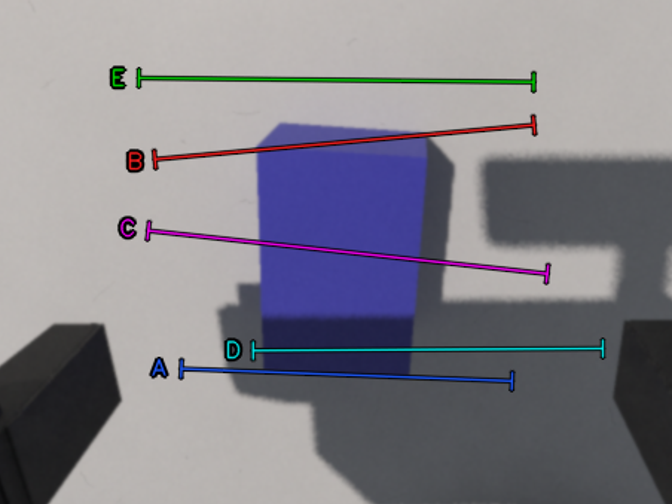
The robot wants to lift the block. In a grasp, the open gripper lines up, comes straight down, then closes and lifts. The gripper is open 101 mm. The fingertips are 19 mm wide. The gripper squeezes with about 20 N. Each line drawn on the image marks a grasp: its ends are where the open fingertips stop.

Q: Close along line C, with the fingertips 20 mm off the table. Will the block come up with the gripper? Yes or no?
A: Yes
